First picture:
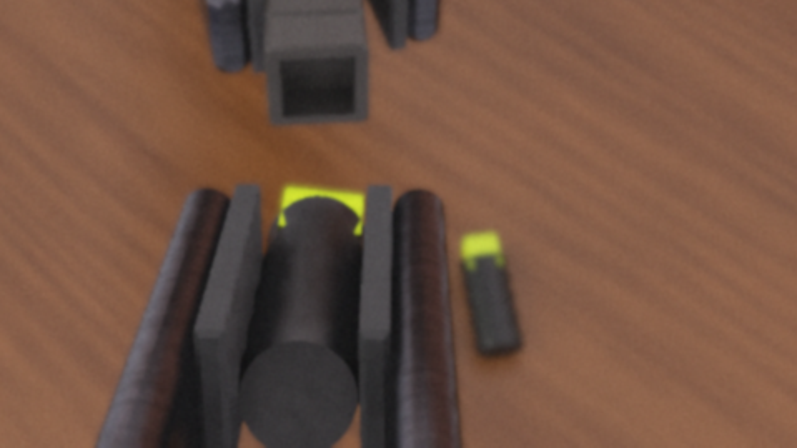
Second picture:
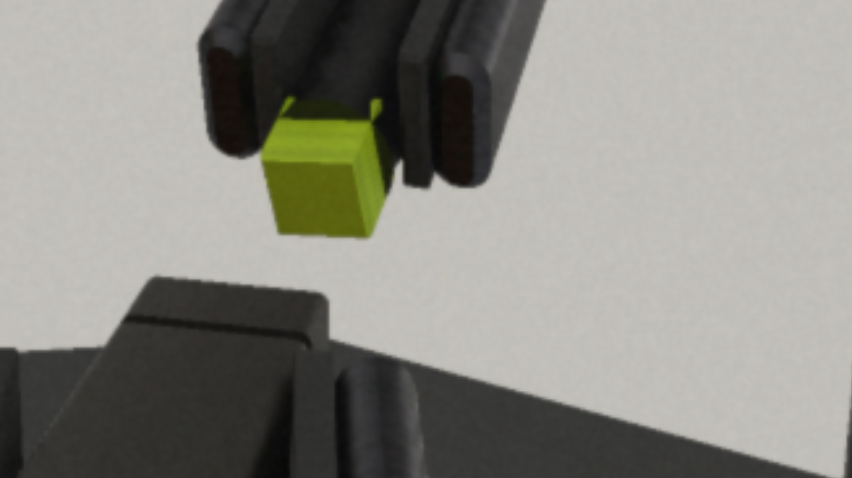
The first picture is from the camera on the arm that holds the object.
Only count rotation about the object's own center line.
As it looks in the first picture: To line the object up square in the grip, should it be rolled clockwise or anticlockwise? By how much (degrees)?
Anticlockwise, 7°
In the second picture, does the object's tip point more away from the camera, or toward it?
Toward
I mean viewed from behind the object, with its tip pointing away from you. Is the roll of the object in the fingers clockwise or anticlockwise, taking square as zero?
Clockwise
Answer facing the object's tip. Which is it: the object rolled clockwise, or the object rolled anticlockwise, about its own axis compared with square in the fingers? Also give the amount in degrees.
Anticlockwise, 7°
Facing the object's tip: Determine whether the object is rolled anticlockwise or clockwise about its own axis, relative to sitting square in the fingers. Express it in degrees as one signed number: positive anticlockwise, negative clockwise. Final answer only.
7
